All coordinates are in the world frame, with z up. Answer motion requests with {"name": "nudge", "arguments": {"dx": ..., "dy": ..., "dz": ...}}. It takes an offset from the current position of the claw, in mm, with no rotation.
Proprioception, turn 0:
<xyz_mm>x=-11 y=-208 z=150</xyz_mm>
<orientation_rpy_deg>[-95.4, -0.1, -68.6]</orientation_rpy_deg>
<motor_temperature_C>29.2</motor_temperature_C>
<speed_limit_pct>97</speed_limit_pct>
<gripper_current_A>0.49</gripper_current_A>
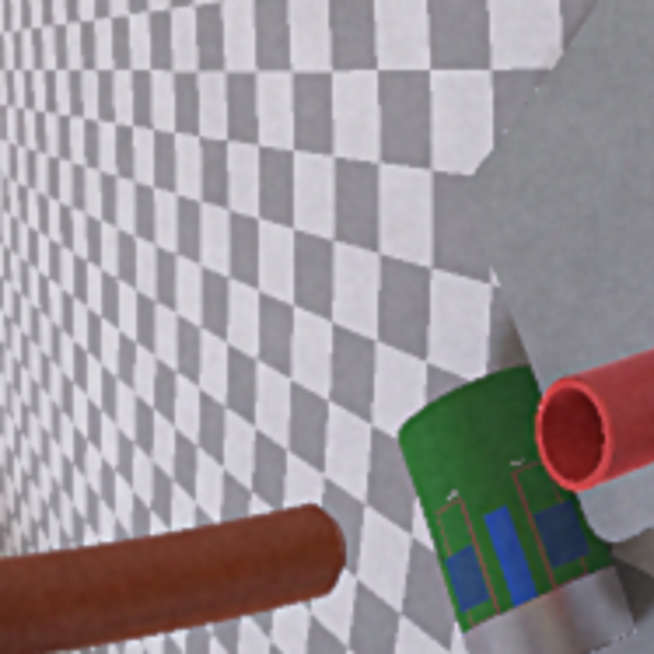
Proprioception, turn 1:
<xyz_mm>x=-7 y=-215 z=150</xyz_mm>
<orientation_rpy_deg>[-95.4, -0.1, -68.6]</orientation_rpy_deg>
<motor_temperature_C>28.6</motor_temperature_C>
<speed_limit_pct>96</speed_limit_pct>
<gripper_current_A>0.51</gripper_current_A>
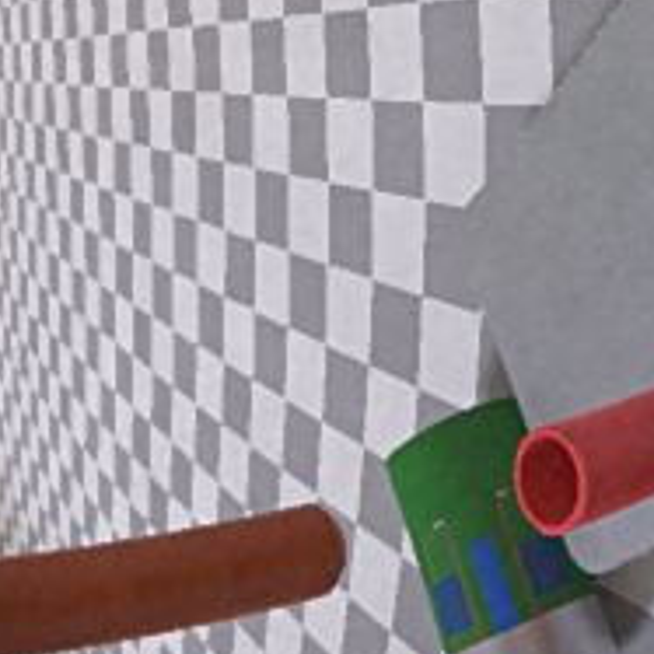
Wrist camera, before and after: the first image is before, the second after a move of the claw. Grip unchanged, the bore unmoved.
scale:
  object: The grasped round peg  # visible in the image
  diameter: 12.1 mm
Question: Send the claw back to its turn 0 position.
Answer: {"name": "nudge", "arguments": {"dx": -4, "dy": 7, "dz": 0}}

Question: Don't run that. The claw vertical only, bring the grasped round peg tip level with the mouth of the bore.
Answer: {"name": "nudge", "arguments": {"dx": 0, "dy": 0, "dz": -33}}

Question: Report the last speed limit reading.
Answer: 96%
